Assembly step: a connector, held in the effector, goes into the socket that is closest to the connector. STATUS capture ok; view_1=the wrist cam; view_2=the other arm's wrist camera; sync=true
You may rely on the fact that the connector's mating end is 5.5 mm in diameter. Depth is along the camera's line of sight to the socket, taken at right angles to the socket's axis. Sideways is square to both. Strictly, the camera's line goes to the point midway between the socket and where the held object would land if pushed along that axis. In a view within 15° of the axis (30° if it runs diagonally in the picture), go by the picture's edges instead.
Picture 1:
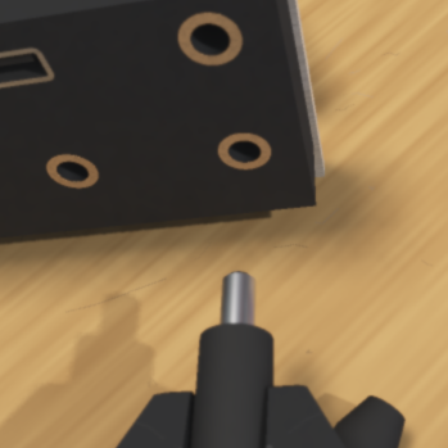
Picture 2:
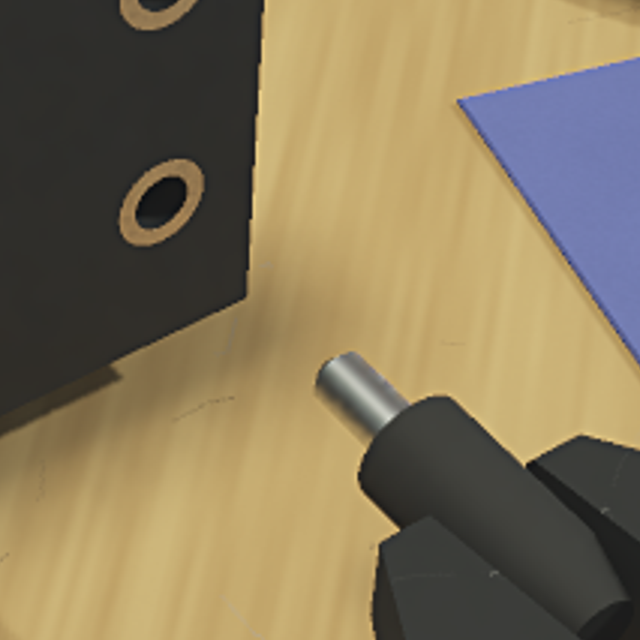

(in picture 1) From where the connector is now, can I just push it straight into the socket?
Yes. It's lined up and straight, so push it straight in.
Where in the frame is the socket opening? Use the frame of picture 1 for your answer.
(244, 151)
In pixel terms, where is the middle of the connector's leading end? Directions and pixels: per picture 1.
(239, 277)
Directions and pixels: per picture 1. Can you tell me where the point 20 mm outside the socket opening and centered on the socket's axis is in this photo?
(241, 241)
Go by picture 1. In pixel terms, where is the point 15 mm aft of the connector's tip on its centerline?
(235, 364)
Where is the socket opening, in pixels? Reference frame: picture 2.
(161, 202)
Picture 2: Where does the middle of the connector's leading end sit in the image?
(332, 371)
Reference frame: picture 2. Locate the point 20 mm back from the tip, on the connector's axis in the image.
(475, 512)
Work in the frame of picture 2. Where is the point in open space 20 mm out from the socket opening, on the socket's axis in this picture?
(286, 325)
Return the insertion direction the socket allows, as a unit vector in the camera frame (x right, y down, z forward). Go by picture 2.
[-0.57, -0.64, 0.52]
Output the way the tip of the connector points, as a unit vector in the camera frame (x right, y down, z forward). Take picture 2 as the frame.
[-0.56, -0.64, 0.52]
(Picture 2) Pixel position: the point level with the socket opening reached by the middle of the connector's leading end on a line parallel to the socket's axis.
(161, 202)
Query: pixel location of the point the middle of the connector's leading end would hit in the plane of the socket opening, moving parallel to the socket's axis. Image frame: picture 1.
(244, 151)
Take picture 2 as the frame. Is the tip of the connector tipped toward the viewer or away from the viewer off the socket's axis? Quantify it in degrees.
0°
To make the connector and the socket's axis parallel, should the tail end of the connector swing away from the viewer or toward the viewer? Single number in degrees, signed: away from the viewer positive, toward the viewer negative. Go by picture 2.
0
